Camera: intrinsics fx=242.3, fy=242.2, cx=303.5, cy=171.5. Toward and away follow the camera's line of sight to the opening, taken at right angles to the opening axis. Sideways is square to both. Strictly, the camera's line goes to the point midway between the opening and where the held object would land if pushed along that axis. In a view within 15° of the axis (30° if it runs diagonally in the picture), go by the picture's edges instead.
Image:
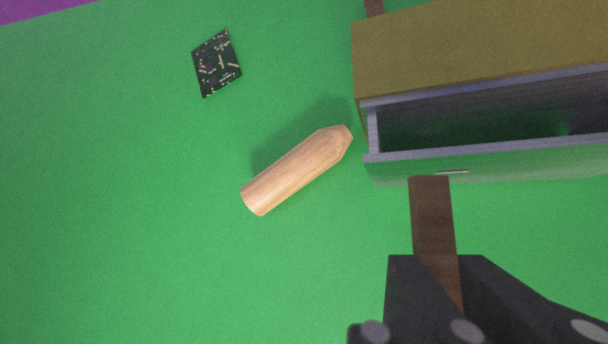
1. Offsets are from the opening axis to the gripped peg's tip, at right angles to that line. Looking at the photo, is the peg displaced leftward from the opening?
Yes
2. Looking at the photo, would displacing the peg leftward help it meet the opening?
No
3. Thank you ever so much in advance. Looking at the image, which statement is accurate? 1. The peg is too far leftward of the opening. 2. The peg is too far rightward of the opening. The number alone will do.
1
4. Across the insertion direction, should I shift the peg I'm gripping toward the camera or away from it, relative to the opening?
I should shift it away from the camera.
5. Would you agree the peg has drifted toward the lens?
Yes
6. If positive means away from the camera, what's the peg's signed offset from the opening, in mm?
-23.7 mm
